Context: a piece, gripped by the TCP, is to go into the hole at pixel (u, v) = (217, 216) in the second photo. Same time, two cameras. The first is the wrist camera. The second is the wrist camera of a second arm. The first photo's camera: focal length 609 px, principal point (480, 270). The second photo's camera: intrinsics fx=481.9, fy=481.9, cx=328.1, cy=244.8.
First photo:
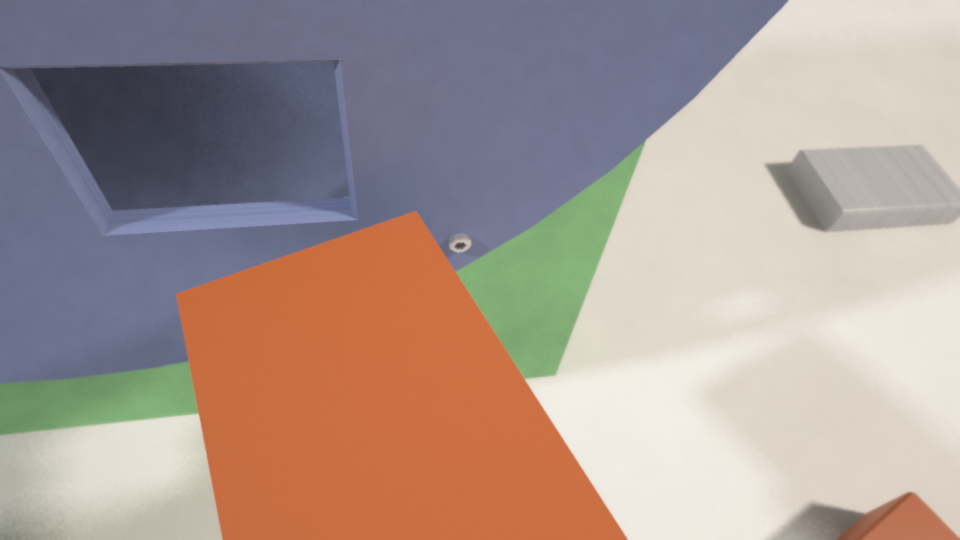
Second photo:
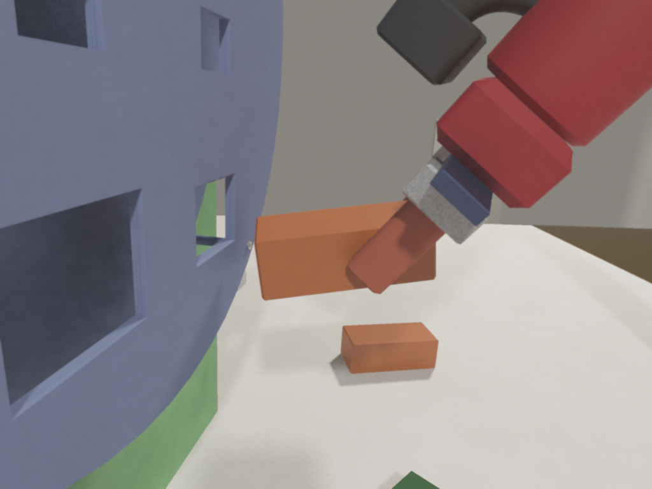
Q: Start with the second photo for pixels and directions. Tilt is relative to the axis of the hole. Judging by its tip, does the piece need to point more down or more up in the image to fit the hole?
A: up
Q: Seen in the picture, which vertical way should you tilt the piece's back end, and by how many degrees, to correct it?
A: Down, 13°
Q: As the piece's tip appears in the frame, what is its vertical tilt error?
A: Tip tilted down
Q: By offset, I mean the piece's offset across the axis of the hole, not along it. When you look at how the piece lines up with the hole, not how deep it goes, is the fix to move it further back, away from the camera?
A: No
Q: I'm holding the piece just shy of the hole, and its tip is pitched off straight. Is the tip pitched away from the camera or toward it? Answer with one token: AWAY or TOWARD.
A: TOWARD
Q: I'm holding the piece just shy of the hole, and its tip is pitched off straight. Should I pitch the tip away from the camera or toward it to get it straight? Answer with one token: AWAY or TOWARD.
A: AWAY
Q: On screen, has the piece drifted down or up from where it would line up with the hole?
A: Down
